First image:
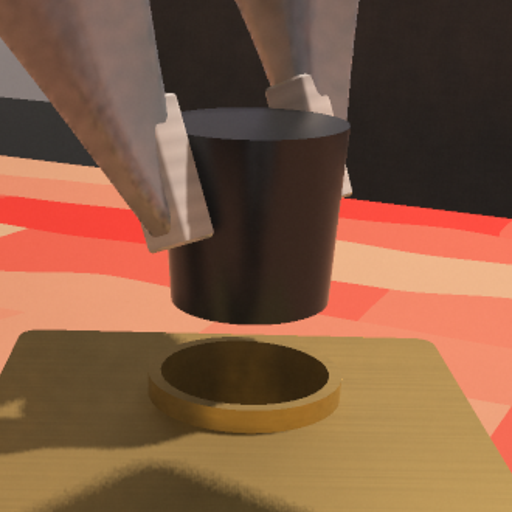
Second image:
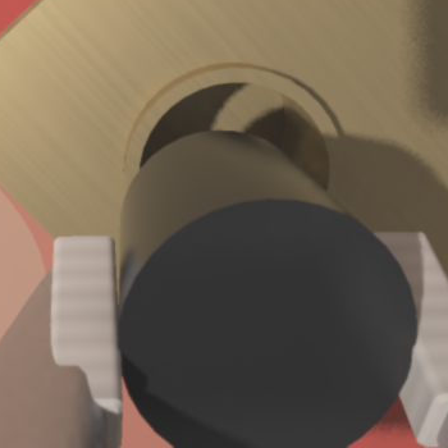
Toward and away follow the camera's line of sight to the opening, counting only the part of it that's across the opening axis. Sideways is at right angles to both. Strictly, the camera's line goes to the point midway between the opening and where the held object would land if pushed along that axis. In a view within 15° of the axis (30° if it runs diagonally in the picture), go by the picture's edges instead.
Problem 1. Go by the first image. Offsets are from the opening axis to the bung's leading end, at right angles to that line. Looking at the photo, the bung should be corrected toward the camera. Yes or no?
Yes

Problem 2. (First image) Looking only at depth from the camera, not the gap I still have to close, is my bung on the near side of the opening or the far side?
It's on the far side.
